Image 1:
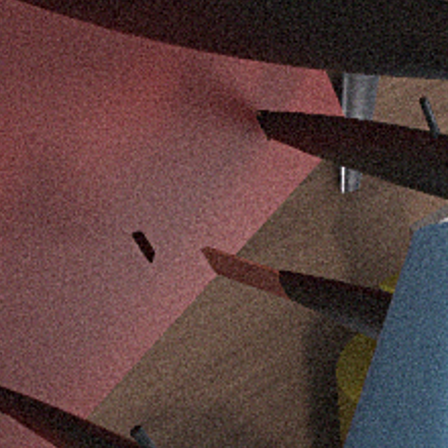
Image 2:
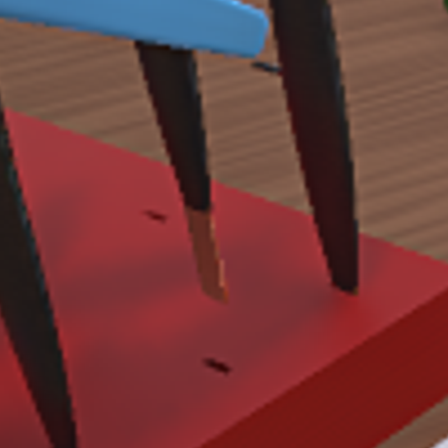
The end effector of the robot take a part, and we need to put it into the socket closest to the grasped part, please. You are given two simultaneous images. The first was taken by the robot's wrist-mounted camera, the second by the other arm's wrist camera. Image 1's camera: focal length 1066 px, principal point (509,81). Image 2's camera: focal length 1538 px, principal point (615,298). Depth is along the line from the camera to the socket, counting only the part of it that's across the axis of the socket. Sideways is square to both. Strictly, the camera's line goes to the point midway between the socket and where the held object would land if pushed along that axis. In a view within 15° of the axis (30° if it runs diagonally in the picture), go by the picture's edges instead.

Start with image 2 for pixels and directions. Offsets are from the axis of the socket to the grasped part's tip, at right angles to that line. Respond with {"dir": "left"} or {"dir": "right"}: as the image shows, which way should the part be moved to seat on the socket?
{"dir": "left"}
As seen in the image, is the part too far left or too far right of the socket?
Too far right
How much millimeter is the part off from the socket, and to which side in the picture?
1.6 mm to the right
